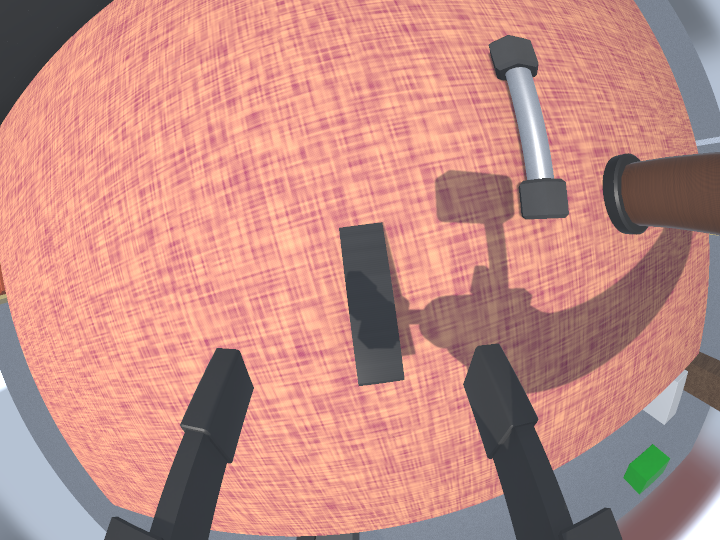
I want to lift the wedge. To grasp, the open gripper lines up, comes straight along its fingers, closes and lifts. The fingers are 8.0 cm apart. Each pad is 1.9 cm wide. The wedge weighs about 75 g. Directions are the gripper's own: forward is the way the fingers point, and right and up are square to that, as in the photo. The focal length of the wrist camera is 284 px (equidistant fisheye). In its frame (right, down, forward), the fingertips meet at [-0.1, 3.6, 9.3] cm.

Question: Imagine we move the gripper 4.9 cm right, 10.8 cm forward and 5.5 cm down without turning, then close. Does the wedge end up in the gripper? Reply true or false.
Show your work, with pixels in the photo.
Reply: Open fingertips: [369, 314] and [468, 310]
Their height above the table: 1.1 cm
Way in: a finger hits the wedge at [368, 348].
Answer: false

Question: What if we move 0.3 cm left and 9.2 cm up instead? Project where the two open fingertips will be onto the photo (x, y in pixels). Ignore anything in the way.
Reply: [180, 88] and [508, 78]

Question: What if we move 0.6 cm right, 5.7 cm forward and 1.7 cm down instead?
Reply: [294, 314] and [439, 312]
